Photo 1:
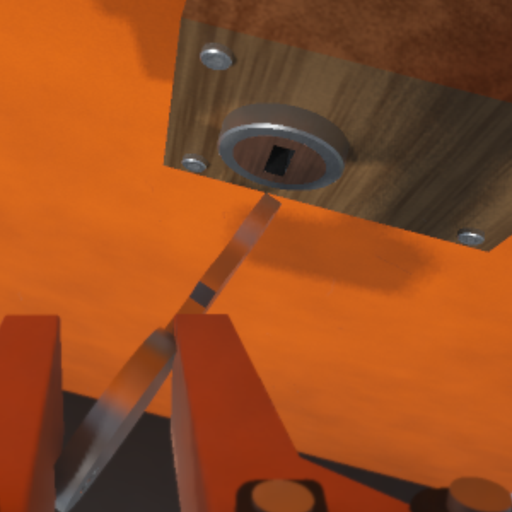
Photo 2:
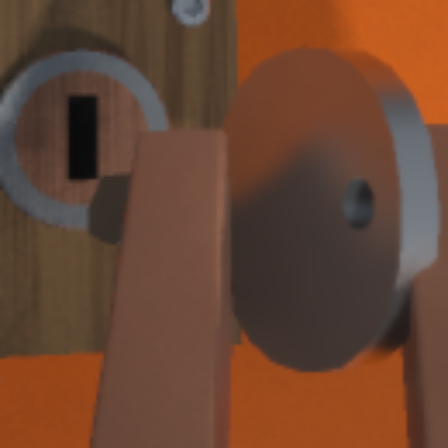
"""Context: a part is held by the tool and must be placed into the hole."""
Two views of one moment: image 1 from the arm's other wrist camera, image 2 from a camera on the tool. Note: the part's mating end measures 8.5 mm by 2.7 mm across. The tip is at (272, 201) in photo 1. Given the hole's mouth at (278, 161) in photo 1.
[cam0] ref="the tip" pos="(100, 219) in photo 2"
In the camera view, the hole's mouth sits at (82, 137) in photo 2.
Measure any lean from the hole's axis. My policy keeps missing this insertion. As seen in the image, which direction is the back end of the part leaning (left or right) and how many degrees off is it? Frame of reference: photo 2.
Right, 20 degrees
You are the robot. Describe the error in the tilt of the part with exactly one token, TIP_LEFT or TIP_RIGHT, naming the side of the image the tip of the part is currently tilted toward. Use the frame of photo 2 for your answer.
TIP_LEFT
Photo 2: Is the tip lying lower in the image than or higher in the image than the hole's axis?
lower
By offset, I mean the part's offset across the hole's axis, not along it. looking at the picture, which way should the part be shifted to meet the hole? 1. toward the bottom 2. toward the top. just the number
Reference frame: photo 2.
2
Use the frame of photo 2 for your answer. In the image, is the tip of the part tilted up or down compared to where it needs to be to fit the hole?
down
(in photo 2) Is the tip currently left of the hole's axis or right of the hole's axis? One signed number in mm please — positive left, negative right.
-0.5
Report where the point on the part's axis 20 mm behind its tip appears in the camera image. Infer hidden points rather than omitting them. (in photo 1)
(189, 315)
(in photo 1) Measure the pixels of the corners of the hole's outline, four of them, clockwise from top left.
(273, 144), (295, 150), (283, 176), (263, 171)
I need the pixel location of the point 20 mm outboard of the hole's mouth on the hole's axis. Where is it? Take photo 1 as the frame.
(249, 281)
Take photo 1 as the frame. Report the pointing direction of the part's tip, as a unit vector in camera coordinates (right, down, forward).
[0.58, -0.78, 0.22]
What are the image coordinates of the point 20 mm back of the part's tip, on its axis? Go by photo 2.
(207, 213)
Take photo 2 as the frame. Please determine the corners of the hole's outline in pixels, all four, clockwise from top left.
(66, 95), (97, 94), (97, 179), (66, 180)
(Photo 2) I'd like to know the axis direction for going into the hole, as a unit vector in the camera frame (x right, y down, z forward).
[-0.28, 0.15, 0.95]
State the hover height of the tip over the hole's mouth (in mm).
10.7
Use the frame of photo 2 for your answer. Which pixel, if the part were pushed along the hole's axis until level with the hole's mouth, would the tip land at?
(85, 217)
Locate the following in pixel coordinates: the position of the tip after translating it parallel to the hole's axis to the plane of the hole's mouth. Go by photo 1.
(288, 134)
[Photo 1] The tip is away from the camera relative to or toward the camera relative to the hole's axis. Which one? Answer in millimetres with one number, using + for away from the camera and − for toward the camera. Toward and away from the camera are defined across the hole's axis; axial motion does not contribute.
-8.5
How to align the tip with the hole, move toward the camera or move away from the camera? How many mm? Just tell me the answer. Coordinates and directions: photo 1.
8.5 mm away
